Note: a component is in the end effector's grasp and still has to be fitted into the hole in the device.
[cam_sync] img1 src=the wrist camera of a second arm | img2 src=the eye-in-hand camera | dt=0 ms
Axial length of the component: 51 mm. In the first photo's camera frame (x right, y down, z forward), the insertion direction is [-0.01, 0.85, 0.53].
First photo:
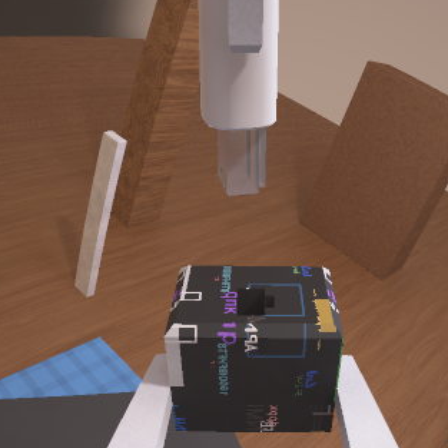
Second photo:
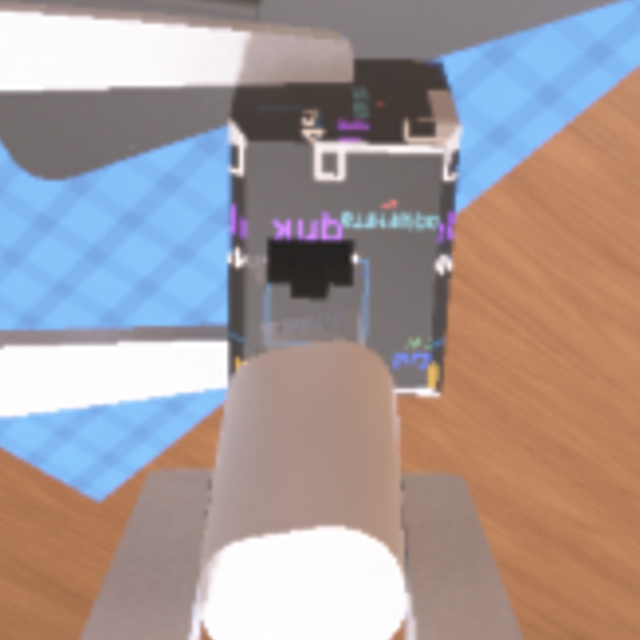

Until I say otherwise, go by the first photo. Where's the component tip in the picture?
(237, 185)
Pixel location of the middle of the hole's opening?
(250, 301)
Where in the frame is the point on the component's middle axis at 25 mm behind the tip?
(237, 71)
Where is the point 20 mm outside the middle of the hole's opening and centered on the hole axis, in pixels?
(250, 227)
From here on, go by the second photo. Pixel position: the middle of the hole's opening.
(310, 262)
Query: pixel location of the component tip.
(315, 339)
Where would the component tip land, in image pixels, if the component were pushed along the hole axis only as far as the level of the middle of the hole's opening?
(315, 242)
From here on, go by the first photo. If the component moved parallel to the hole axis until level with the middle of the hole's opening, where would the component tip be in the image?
(238, 299)
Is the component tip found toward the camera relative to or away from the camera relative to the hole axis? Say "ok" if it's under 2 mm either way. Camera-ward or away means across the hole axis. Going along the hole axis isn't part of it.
ok
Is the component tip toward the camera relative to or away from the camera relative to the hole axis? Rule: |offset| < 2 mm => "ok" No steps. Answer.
ok
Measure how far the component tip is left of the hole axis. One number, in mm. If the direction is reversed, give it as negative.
+2.9
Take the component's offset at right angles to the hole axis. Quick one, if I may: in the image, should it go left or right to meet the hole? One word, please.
right
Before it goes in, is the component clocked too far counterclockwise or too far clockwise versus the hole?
counterclockwise
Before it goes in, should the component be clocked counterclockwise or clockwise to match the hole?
clockwise
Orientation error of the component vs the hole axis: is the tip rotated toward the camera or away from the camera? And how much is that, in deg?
away, 1 degree
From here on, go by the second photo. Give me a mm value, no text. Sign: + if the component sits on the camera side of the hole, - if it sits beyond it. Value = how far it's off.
2.9
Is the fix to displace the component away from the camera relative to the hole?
Yes
